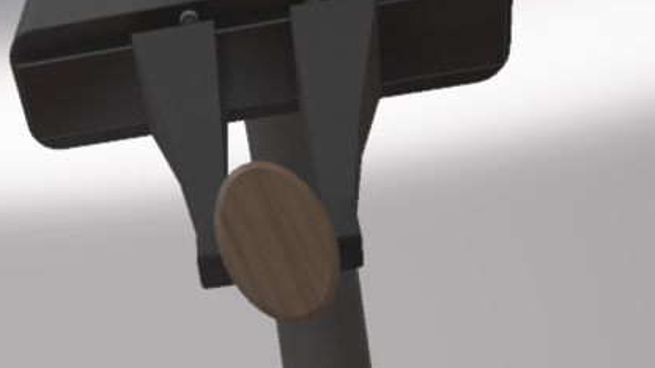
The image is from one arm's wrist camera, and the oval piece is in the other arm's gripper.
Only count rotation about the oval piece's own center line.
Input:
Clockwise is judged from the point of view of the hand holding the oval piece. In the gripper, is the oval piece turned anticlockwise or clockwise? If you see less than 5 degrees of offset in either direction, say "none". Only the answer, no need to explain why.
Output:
clockwise
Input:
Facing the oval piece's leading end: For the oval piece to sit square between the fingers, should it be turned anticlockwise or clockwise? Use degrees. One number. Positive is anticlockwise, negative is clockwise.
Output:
-17
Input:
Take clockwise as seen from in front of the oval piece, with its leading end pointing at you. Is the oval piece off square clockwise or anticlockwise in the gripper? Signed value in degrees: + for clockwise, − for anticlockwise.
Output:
-17
